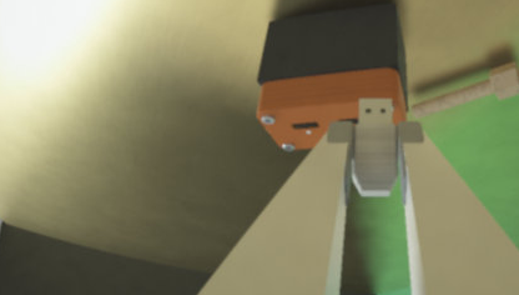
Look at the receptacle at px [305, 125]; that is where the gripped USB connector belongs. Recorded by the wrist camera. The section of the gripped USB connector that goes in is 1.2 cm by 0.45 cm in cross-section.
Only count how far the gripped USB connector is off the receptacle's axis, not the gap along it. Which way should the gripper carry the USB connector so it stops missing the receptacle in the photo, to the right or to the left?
It should carry it to the left.
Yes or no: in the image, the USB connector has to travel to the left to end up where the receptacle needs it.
Yes
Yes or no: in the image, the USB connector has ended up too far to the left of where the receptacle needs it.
No
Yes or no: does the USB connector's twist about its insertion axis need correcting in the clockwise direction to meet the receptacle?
No
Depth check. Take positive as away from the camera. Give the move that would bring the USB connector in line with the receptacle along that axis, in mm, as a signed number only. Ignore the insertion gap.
+33.9
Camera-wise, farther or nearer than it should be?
Nearer
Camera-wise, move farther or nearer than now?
Farther
